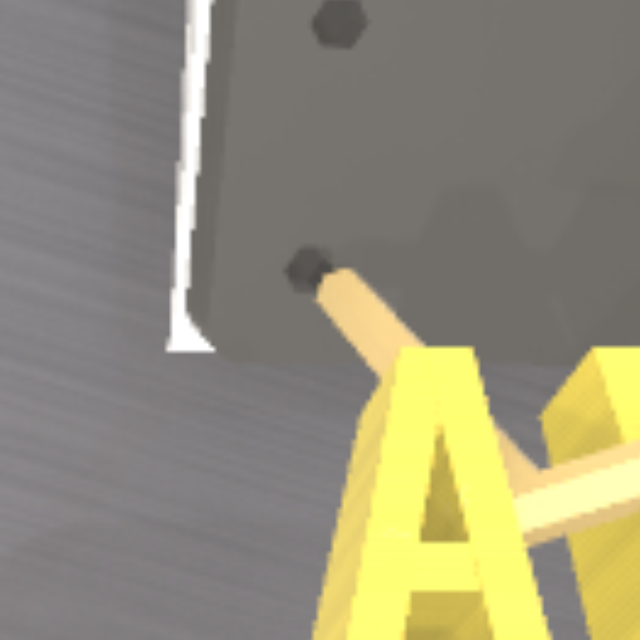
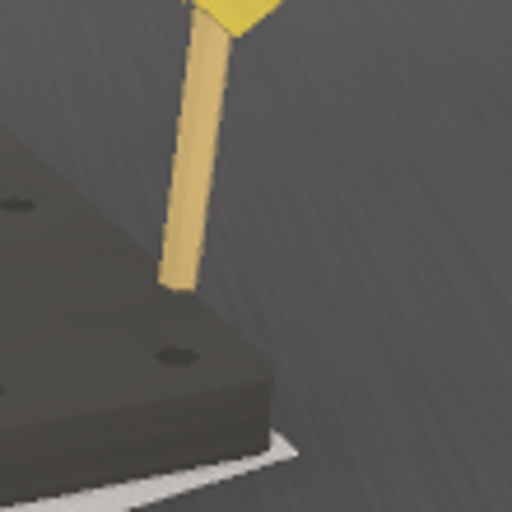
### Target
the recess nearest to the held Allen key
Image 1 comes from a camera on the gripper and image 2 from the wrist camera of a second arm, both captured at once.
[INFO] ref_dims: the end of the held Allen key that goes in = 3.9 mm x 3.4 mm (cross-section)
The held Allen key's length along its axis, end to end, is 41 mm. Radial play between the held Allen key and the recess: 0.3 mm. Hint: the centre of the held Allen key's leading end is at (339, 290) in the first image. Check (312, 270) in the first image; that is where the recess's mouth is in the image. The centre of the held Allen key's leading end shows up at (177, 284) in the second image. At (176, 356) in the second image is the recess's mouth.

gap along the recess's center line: 7.8 mm
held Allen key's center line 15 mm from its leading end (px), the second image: (197, 137)
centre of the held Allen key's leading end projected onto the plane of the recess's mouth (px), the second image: (176, 357)
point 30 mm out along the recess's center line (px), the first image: (450, 367)
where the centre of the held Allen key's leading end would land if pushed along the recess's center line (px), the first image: (309, 268)
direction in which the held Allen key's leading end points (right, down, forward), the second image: [-0.20, 0.89, 0.41]

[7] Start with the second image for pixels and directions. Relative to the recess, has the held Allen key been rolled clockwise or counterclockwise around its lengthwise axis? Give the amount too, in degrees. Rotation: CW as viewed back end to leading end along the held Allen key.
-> 22° counterclockwise

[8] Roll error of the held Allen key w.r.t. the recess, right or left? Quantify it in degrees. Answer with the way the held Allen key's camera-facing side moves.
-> 22° right

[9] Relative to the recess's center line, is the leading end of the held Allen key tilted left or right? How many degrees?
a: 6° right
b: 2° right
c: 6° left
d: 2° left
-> c
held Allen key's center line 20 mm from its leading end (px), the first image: (423, 386)

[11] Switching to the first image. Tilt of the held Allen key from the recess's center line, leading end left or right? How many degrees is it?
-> 1° right
